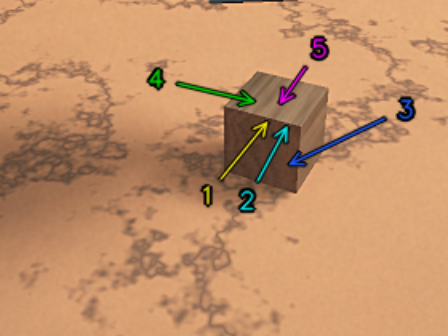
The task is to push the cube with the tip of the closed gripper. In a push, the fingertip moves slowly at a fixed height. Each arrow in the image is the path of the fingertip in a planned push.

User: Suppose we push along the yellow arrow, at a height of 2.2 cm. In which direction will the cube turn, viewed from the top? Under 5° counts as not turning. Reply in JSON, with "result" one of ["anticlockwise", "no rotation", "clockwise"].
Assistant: {"result": "no rotation"}
